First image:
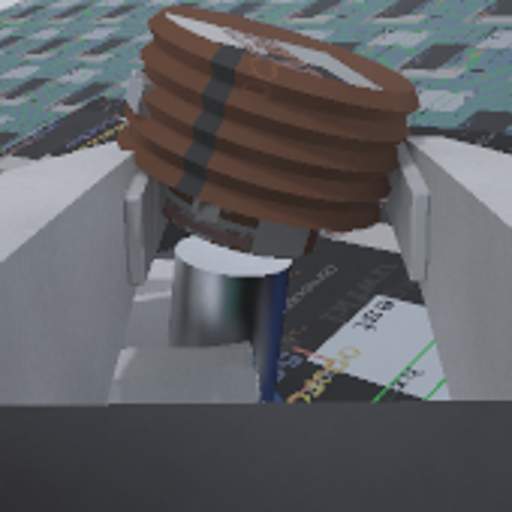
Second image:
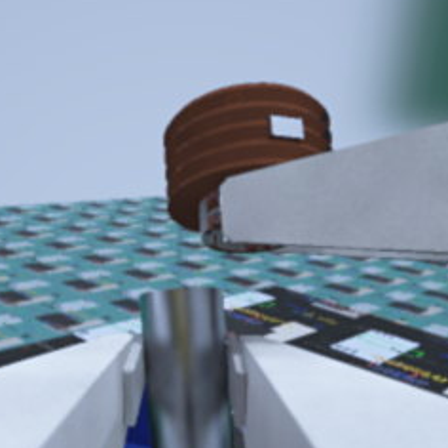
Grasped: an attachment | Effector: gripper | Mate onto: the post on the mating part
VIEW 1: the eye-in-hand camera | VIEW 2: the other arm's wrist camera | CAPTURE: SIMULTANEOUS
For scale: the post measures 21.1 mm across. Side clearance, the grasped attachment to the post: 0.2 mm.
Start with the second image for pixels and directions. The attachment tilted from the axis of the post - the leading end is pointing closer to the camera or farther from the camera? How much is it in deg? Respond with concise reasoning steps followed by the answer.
Leading end at (254, 236)
20 mm back along its center line: (247, 161)
If it were straight, that would be at (248, 155)
The difference has a component of 4.5 px farther from the camera
At about 1.21 px/mm, that's 4.5 / 1.21 = 3.7 mm
Its rear end leans asin(3.7 / 20) = 11° that way, so its leading end points closer to the camera
Answer: closer, 11 degrees
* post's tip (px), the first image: (233, 253)
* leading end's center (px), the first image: (235, 222)
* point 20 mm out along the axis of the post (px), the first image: (244, 146)
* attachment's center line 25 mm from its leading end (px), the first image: (282, 72)
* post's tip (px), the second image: (181, 292)
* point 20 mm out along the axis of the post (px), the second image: (175, 212)
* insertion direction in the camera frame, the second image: [0.07, 1.00, 0.01]
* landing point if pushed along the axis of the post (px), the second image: (257, 286)
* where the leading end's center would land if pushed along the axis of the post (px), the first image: (228, 294)

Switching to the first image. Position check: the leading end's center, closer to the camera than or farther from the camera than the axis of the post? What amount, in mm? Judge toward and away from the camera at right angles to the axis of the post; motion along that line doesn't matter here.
closer, 19.2 mm
